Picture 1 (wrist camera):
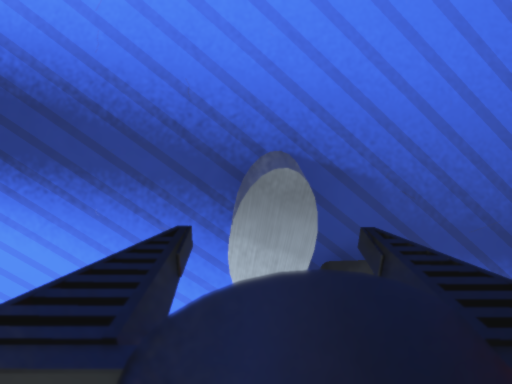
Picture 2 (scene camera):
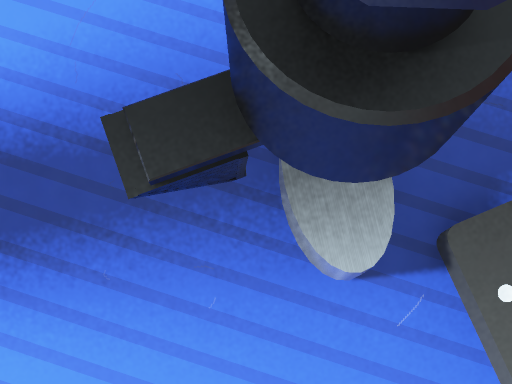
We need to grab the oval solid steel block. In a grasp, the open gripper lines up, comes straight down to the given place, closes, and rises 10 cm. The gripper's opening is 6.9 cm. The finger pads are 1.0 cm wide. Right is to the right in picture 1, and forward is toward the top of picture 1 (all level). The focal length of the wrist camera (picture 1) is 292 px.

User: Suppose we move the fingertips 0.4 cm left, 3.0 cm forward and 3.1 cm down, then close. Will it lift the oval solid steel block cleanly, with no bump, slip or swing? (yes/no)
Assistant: no

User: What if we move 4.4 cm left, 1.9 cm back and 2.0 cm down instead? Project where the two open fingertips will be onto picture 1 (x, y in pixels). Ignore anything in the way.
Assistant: [115, 250] and [254, 251]

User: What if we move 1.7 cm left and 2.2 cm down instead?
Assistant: [166, 214] and [308, 215]

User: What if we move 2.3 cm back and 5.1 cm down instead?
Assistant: [211, 228] and [325, 229]
